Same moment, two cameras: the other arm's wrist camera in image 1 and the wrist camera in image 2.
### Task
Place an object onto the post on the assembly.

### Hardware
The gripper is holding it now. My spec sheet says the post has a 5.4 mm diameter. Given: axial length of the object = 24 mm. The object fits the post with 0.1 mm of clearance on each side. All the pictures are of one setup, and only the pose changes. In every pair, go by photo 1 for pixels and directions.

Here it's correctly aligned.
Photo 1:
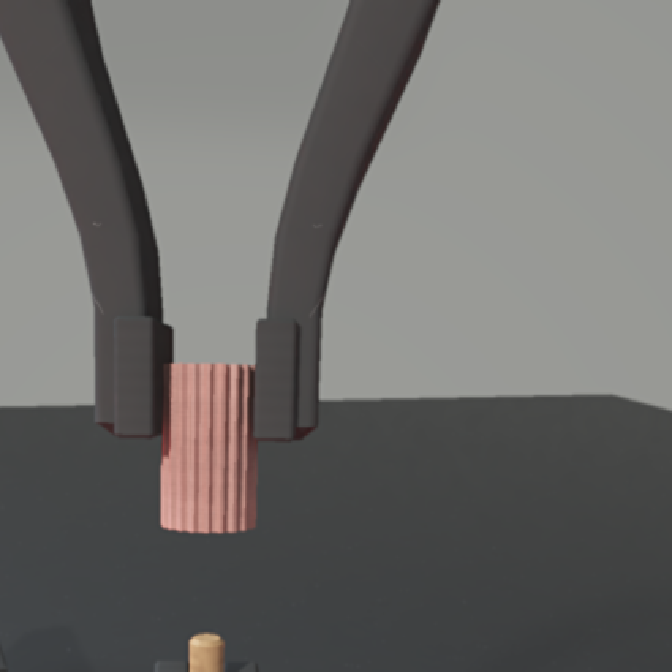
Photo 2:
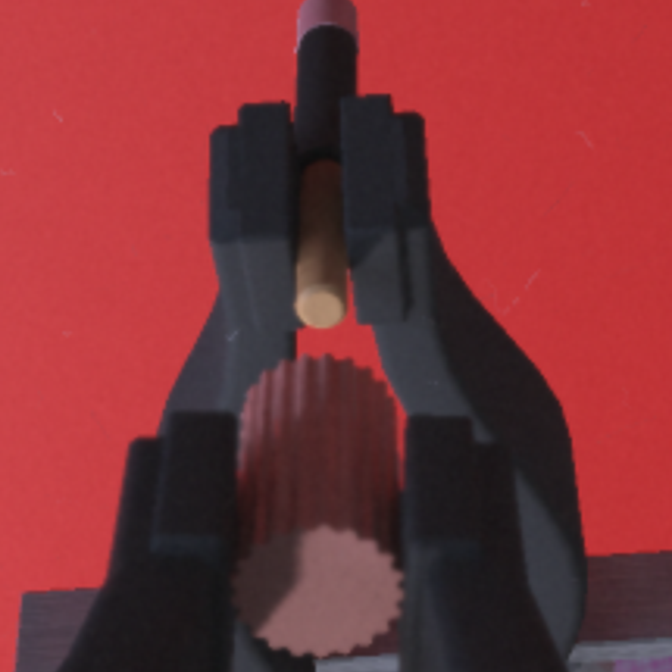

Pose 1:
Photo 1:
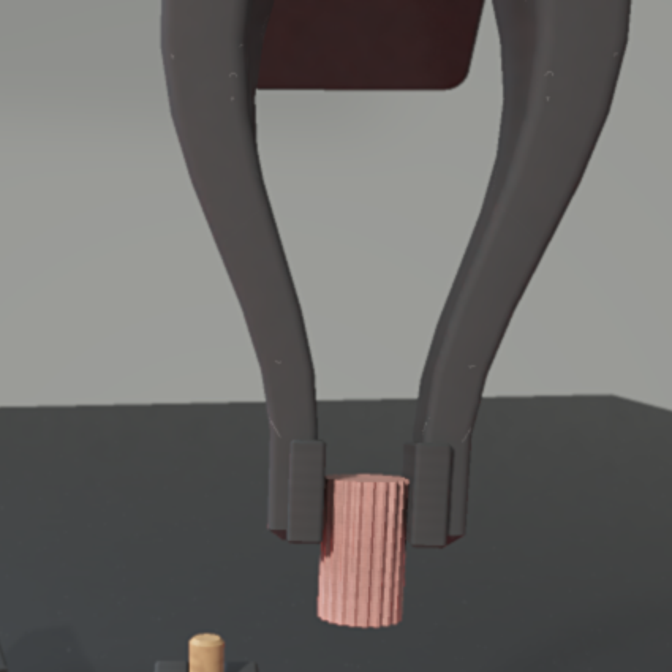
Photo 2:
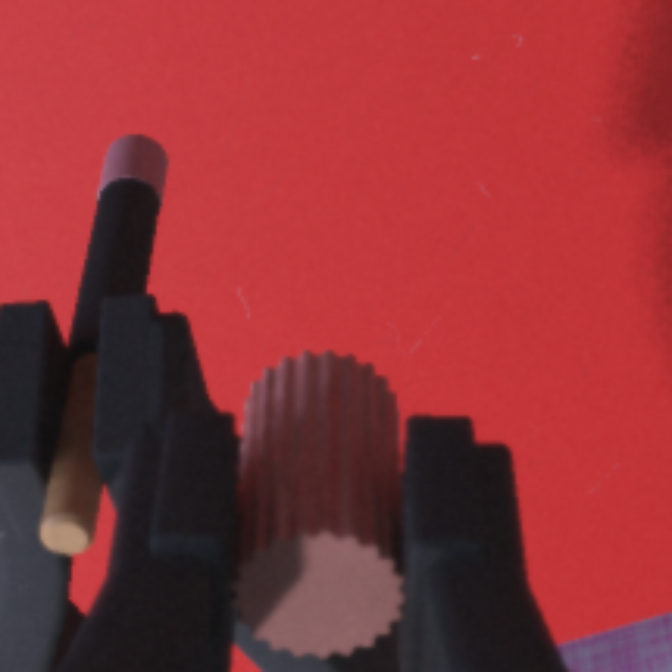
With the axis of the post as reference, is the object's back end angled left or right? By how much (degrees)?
0 degrees
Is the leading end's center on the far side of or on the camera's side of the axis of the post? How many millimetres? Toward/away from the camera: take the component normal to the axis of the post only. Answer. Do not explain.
far side, 17 mm
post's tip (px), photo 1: [207, 637]
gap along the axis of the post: 0 mm

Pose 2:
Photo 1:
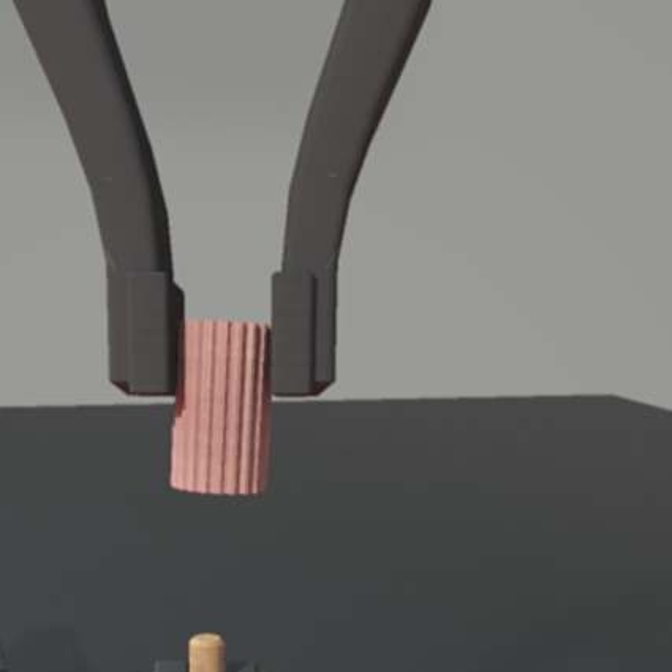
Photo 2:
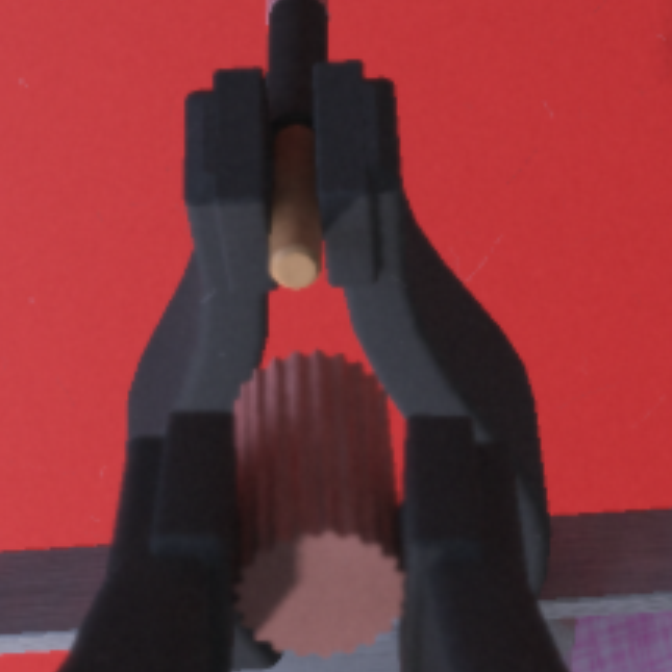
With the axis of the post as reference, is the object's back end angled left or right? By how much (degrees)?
right, 2 degrees
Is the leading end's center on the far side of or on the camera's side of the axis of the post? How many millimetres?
0 mm
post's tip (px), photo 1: [207, 637]
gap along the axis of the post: 24 mm

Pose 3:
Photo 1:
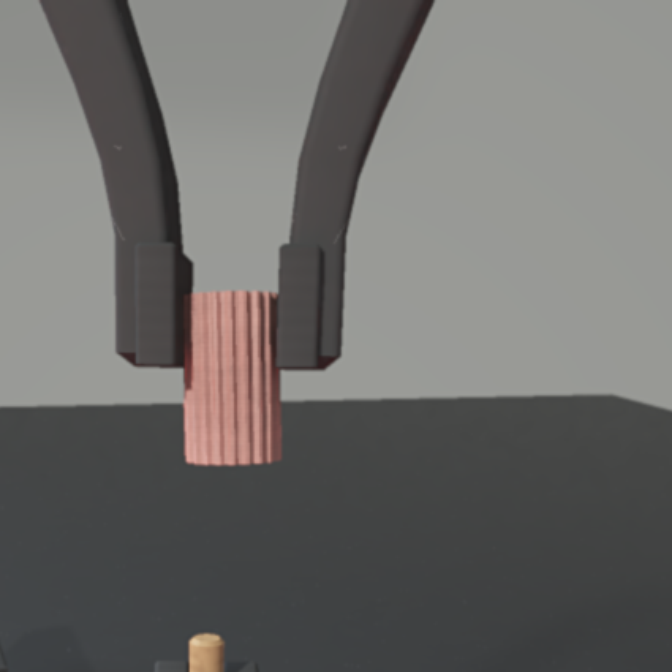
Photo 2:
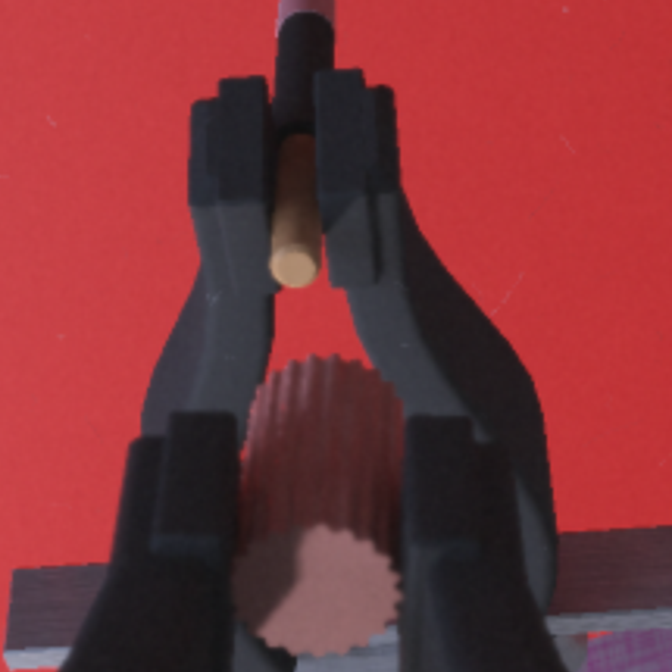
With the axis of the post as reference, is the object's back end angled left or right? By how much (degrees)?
left, 2 degrees
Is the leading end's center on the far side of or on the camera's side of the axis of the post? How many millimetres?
far side, 1 mm
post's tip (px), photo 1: [207, 637]
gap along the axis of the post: 28 mm

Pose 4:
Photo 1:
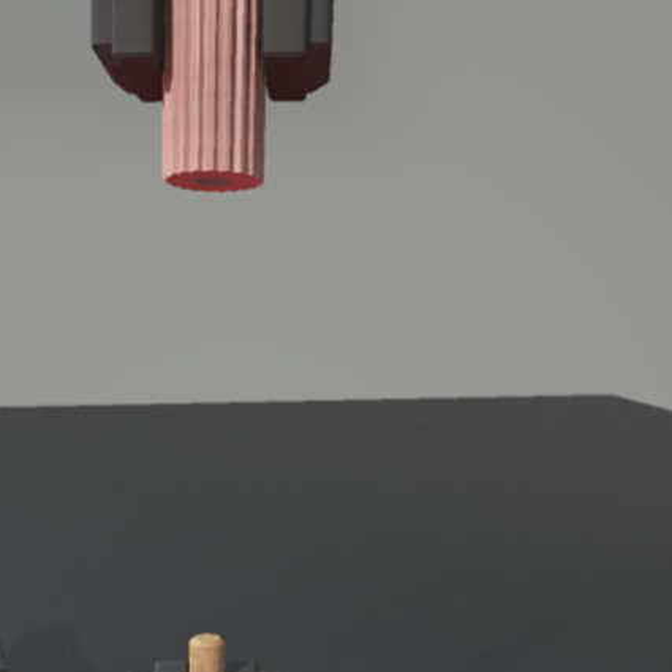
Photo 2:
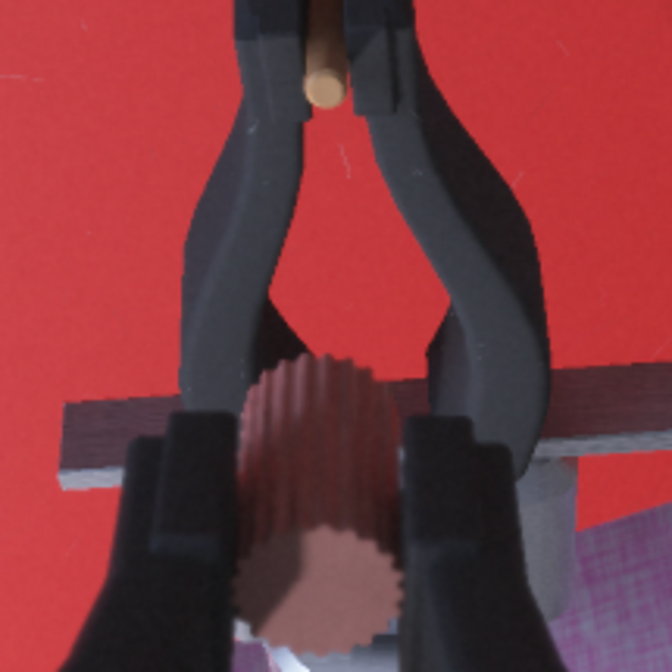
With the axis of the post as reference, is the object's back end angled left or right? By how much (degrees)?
0 degrees
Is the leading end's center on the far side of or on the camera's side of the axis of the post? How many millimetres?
0 mm
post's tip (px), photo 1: [207, 637]
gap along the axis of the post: 67 mm
